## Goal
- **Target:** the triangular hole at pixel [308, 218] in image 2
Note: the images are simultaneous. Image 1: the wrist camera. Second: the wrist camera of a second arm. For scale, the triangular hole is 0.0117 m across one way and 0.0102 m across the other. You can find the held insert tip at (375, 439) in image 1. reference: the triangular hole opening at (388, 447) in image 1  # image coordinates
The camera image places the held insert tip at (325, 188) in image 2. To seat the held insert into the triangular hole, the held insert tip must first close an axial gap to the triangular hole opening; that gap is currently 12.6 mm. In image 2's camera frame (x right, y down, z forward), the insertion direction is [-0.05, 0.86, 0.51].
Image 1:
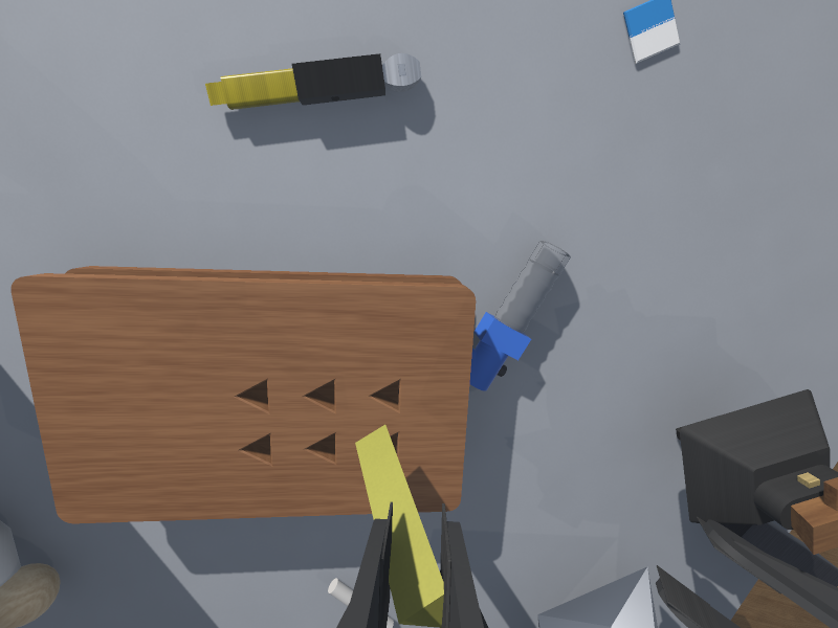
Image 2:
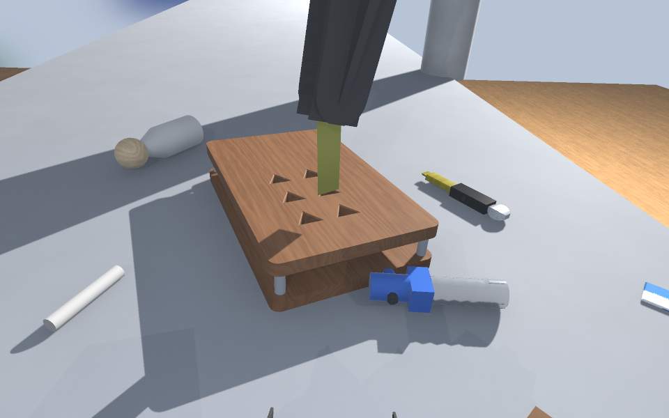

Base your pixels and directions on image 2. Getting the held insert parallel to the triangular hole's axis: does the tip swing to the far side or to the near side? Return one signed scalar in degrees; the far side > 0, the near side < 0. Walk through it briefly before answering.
If it were straight, the held insert would be seen about 62° from end-on
It's seen about 47° from end-on
Its tail end leans 62 - 47 = 15° to the near side, so its tip points to the far side
Final answer: -15
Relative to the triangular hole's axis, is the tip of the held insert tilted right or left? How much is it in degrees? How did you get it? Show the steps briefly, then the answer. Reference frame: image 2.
Tip at (325, 188)
30 mm back along its center line: (326, 138)
If it were straight, that would be at (328, 130)
The difference has a component of 2.3 px left
At about 2.22 px/mm, that's 2.3 / 2.22 = 1.0 mm
Its tail end leans asin(1.0 / 30) = 2° that way, so its tip points right
Final answer: 2 deg right
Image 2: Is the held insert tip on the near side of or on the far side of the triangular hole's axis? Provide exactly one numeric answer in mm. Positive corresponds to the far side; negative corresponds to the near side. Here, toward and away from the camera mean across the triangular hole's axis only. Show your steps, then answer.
Image 2: tip at (325, 188), triangular hole at (308, 218)
Image 1: tip at (375, 439), triangular hole at (388, 447)
Let g be the gap along the axis, d the offset away from image 2's camera, and s the offset to the right in image 2
s ≈ 8.1 mm
In image 2 it looks 15.3 mm out along the axis: 0.85 g + 0.53 d - 0.01 s = 15.3
In image 1 it looks -4.2 mm across the axis (right is positive): -0.89 d + 0.45 s = -4.2
Solving: g = 12.6 mm, d = 8.8 mm
Final answer: 8.8
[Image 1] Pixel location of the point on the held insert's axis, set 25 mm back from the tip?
(393, 499)
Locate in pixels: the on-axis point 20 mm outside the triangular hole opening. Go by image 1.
(389, 483)
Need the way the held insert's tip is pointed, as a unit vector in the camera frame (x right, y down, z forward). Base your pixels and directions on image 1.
[-0.30, -0.36, 0.88]
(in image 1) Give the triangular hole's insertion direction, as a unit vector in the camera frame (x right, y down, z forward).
[-0.09, -0.24, 0.97]
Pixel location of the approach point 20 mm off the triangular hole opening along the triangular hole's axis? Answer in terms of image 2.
(308, 182)
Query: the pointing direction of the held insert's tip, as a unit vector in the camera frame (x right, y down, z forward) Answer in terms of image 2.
[-0.02, 0.70, 0.71]
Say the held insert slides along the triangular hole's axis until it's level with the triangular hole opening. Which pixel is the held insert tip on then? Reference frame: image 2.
(324, 209)
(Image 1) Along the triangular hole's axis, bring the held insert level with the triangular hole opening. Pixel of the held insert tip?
(375, 420)
